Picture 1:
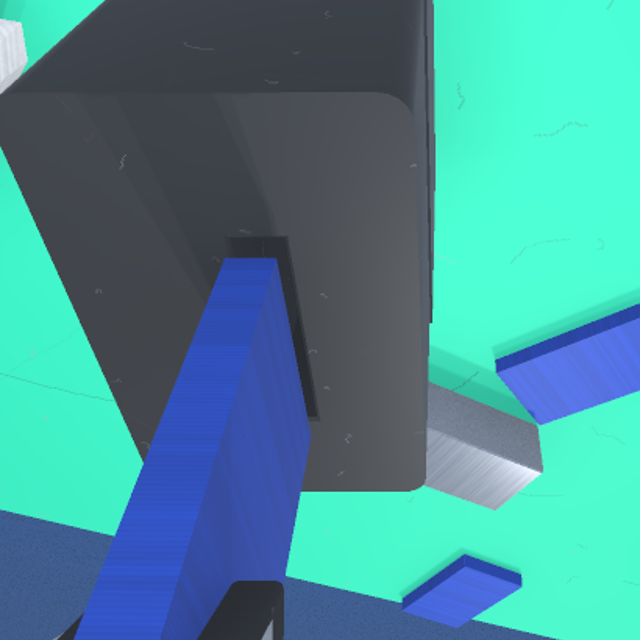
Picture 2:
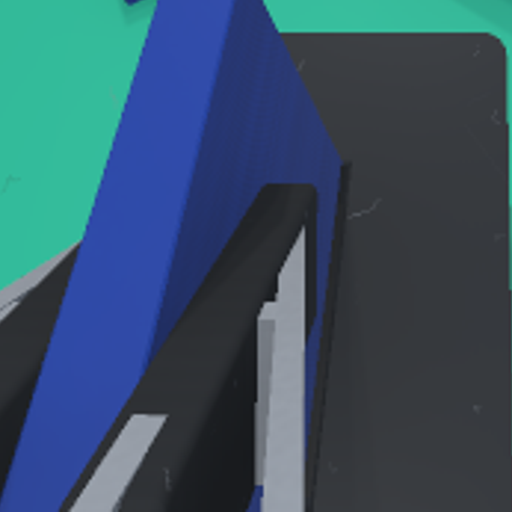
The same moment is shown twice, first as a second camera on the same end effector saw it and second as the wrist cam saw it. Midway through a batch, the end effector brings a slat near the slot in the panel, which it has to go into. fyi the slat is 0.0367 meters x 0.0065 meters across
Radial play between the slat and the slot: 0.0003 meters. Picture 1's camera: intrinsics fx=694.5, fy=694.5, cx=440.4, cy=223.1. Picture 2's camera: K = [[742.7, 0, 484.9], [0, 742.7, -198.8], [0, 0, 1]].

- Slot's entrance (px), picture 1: (277, 339)
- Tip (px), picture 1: (273, 356)
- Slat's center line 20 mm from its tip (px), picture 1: (239, 483)
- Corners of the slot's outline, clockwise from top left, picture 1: (228, 238), (283, 238), (316, 419), (272, 419)
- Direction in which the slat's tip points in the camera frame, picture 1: [0.01, -0.61, 0.79]
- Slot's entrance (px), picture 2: (304, 314)
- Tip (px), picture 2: (298, 312)
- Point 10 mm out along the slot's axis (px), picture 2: (288, 303)
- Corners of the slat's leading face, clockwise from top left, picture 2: (297, 161), (341, 161), (300, 506), (243, 506)
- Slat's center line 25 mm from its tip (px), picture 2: (254, 278)
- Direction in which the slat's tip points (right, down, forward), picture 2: [0.00, 0.66, 0.75]
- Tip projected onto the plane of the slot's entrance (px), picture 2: (303, 316)
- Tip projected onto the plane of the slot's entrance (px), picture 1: (277, 338)

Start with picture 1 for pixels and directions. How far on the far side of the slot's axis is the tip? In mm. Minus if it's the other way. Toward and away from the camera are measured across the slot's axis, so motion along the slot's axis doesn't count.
-0.2

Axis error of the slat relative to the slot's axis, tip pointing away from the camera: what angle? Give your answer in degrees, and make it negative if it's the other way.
0

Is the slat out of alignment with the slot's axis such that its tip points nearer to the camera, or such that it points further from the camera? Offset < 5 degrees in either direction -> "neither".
neither
